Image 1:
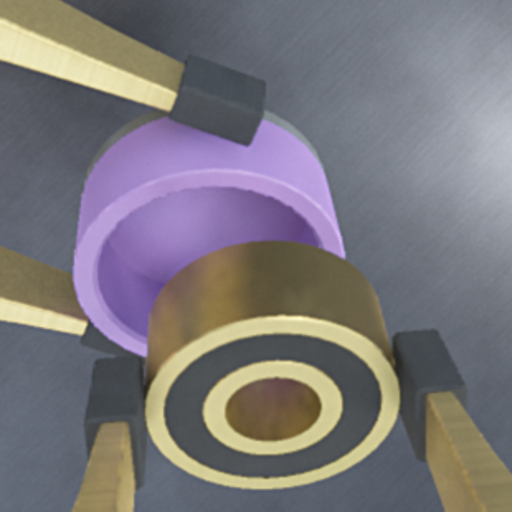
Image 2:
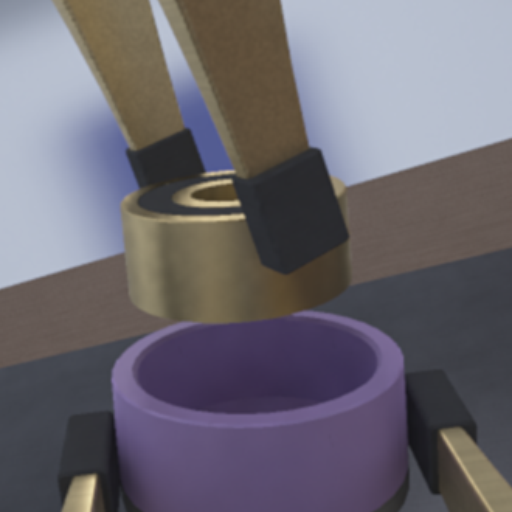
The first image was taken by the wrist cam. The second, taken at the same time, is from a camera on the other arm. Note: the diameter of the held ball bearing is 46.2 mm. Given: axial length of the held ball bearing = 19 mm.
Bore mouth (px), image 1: (210, 276)
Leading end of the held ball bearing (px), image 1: (264, 328)
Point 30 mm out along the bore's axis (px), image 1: (219, 401)
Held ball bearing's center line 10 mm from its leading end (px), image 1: (269, 369)
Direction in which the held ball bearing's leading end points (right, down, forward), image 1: [-0.05, -0.50, 0.87]
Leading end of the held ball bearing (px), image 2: (240, 280)
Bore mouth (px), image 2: (256, 356)
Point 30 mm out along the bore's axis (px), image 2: (245, 206)
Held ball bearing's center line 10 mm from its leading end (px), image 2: (236, 233)
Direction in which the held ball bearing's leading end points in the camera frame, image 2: [0.09, 0.99, 0.12]
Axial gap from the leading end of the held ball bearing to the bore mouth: 12.5 mm
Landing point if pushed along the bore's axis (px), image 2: (244, 338)
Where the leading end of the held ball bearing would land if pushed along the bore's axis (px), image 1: (258, 281)
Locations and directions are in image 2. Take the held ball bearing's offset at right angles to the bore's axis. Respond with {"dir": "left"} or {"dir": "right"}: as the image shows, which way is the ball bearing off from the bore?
{"dir": "left"}
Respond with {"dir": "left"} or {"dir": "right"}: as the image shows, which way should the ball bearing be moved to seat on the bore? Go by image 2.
{"dir": "right"}
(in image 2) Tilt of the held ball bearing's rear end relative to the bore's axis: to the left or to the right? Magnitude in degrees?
Left, 1 degree
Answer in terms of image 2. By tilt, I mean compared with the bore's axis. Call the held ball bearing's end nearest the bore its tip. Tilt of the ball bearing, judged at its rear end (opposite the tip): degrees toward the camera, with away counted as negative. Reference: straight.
2°
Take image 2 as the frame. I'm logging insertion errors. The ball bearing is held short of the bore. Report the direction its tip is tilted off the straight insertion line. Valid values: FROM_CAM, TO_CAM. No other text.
FROM_CAM
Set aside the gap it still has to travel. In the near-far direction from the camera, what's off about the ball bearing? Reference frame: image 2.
It's too far from the camera.
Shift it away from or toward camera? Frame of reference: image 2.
Toward
